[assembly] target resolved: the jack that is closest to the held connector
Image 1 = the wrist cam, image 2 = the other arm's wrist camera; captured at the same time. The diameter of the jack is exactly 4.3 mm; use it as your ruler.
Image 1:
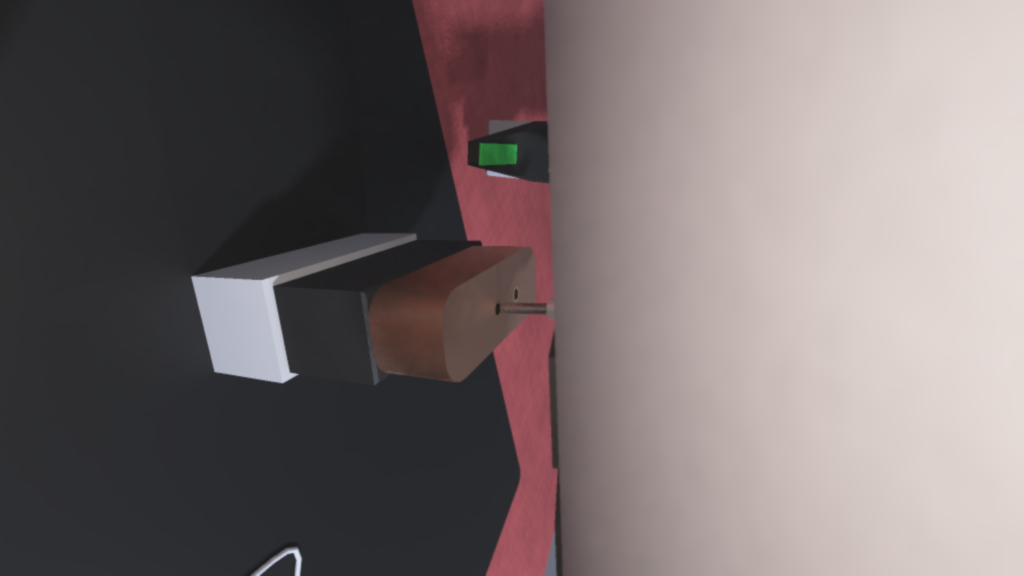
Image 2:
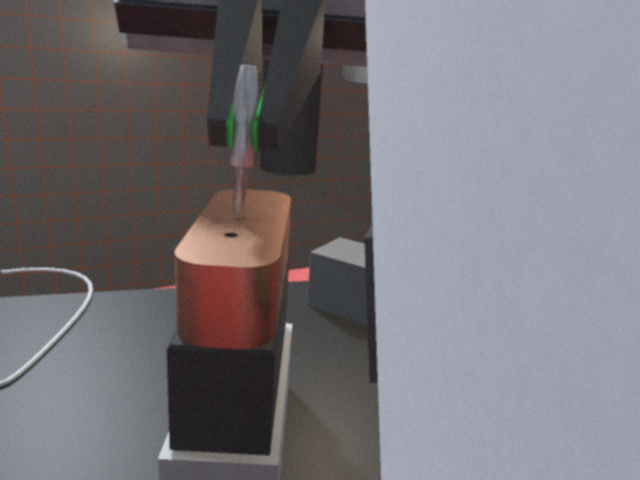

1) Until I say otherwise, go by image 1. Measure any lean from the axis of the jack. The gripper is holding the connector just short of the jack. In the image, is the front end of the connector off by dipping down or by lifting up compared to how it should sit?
down
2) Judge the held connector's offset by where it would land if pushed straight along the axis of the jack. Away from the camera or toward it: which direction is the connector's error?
Away from the camera.
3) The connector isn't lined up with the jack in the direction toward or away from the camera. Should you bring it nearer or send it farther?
Nearer
